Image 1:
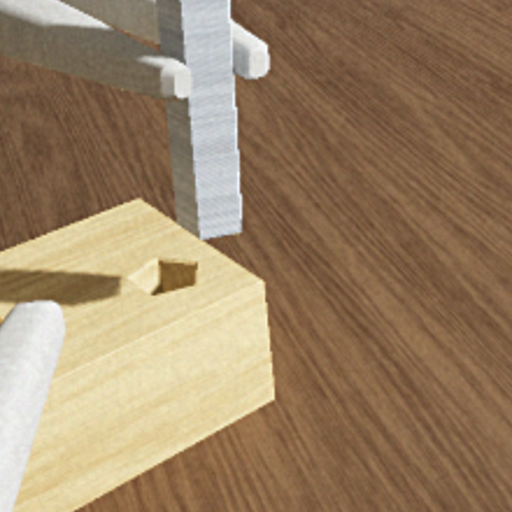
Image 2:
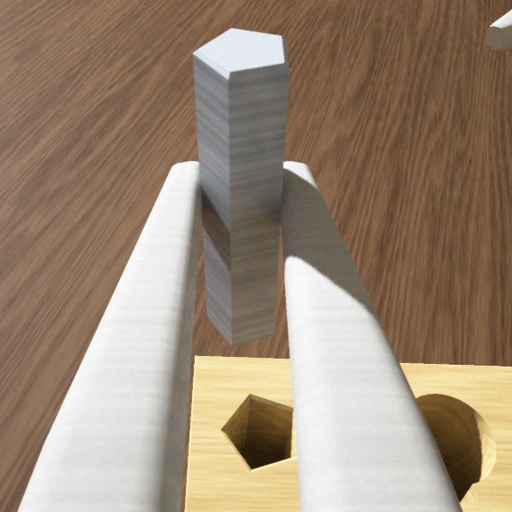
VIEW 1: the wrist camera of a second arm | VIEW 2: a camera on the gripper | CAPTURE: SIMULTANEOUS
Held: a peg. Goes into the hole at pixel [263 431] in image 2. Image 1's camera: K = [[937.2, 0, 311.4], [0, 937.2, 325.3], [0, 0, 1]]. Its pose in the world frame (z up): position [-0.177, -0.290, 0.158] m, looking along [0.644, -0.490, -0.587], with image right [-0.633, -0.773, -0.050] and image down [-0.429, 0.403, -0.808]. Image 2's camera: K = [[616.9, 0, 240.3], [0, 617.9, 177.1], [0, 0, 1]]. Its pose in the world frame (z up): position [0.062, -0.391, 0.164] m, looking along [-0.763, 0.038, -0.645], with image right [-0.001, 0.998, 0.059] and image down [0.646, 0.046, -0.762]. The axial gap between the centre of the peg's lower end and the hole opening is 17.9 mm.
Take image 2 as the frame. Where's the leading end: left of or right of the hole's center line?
Left
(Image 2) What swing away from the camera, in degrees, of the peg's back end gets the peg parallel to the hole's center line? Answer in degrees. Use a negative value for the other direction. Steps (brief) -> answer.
If it were straight, the peg would be seen about 37° from end-on
It's seen about 37° from end-on
Its back end leans 37 - 37 = 0°
Final answer: 0
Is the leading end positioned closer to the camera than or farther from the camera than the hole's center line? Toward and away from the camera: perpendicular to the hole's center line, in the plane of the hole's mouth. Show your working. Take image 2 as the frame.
Image 2: leading end at (243, 319), hole at (263, 431)
Image 1: leading end at (212, 226), hole at (165, 275)
Let g be the gap along the axis, d the offset away from image 2's camera, and s the offset to the right in image 2
s ≈ -7.4 mm
In image 2 it looks 21.1 mm out along the axis: 0.47 g + 0.88 d + 0.05 s = 21.1
In image 1 it looks 9.1 mm out along the axis: 0.85 g - 0.5 d - 0.18 s = 9.1
Solving: g = 17.9 mm, d = 14.9 mm
Final answer: Farther
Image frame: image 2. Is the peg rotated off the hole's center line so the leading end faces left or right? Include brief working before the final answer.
Leading end at (243, 319)
50 mm back along its center line: (244, 131)
If it were straight, that would be at (262, 131)
The difference has a component of 17.6 px left
At about 6.11 px/mm, that's 17.6 / 6.11 = 2.9 mm
Its back end leans asin(2.9 / 50) = 3° that way, so its leading end points right
Final answer: Right
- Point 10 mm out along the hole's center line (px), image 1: (159, 239)
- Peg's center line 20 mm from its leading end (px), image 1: (206, 141)
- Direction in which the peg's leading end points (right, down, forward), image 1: [0.01, 0.83, 0.56]
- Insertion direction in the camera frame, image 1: [0.05, 0.81, 0.59]
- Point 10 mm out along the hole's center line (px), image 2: (267, 407)
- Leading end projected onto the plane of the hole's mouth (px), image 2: (238, 366)
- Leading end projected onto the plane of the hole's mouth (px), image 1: (221, 293)
